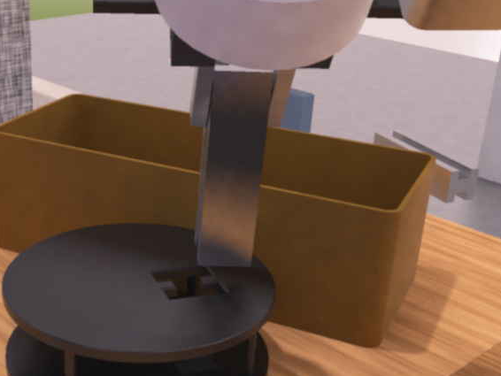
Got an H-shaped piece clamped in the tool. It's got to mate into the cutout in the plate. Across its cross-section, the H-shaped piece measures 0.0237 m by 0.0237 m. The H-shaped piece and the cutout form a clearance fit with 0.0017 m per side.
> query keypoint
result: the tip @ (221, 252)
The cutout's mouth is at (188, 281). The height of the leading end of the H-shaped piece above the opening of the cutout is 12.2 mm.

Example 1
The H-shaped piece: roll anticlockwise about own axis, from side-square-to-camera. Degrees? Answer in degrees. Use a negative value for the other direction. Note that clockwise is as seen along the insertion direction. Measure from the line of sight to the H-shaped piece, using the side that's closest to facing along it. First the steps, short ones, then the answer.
Across its tip, its midline runs from (196, 252) to (247, 253)
Square to the camera, that would run from (196, 250) to (247, 255)
So it's rolled about 8° anticlockwise
So: 8

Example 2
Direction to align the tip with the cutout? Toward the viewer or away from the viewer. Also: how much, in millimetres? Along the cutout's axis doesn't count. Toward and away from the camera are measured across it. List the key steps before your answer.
Tip at (221, 252), cutout at (188, 281)
Gap along the axis ≈ 12.2 mm
Pushed straight in, it lands at (220, 276)
Its miss has a component of 7.3 px away from the viewer
Scale that way ≈ 1.0 px/mm
Offset = 7.3 / 1.0 = 7.3 mm
So: toward, 7.3 mm

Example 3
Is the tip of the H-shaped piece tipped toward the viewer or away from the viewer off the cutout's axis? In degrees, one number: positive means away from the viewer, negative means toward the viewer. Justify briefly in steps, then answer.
If it were straight, the H-shaped piece would be seen about 64° from end-on
It's seen about 60° from end-on
Its top leans 64 - 60 = 4° toward the viewer, so its tip points away from the viewer
So: 4

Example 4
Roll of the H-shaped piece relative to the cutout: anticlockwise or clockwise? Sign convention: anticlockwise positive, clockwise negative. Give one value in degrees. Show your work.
Across its tip, its midline runs from (196, 252) to (247, 253)
Matched to the cutout, that would run from (197, 255) to (245, 249)
So it's rolled about 16° clockwise
So: -16

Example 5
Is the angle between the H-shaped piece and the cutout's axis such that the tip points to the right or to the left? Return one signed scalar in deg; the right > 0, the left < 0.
-1

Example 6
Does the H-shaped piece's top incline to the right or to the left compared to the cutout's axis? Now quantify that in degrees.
right, 1 degree
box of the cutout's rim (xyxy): [154, 265, 223, 297]
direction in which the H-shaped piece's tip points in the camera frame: [-0.04, 0.87, 0.50]
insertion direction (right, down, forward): [-0.02, 0.90, 0.43]
